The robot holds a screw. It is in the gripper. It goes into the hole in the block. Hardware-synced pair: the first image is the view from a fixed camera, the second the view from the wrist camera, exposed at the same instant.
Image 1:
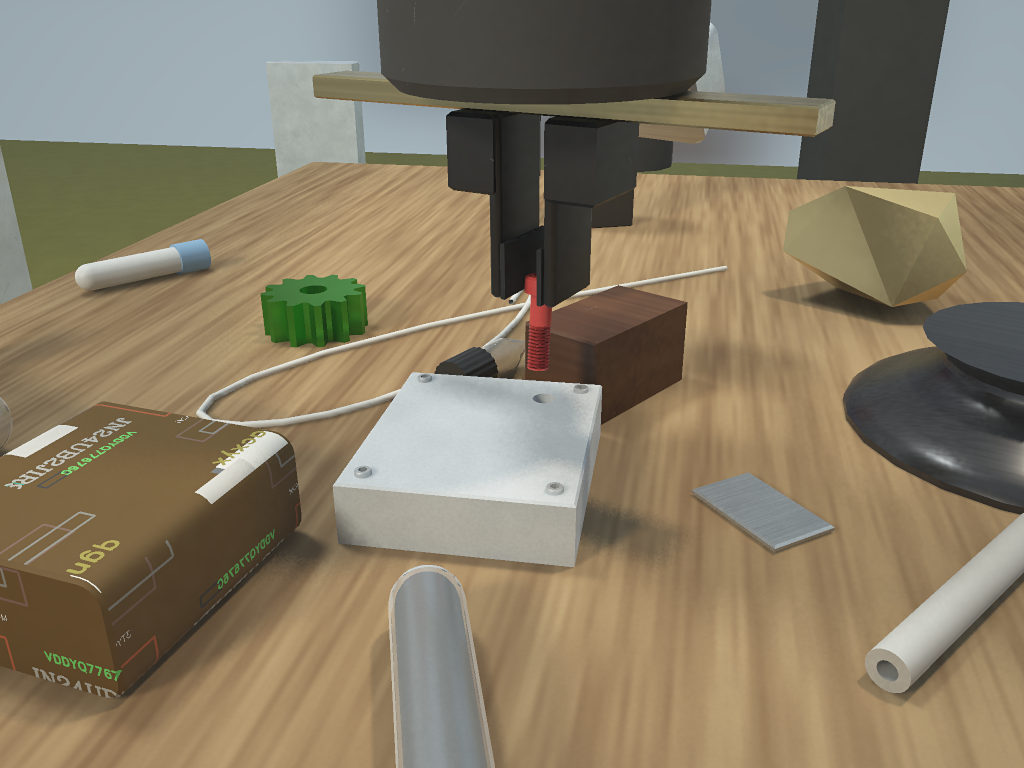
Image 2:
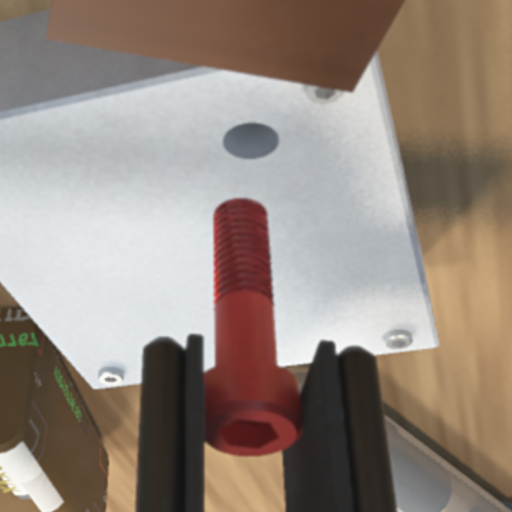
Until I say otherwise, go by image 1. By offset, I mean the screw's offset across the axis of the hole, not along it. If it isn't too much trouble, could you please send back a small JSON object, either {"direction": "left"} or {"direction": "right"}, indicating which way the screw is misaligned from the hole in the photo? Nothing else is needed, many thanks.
{"direction": "left"}

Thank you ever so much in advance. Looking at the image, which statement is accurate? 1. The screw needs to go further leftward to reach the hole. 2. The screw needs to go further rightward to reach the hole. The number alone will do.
2

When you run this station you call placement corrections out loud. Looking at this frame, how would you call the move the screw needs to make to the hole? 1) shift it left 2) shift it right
2

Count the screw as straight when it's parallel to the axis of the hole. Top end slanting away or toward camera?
away

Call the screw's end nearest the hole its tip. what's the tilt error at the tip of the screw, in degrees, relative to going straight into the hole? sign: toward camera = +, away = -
+5°

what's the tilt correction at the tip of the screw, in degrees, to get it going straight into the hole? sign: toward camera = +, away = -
-5°

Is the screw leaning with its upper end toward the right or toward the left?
Its upper end is leaning toward the right.
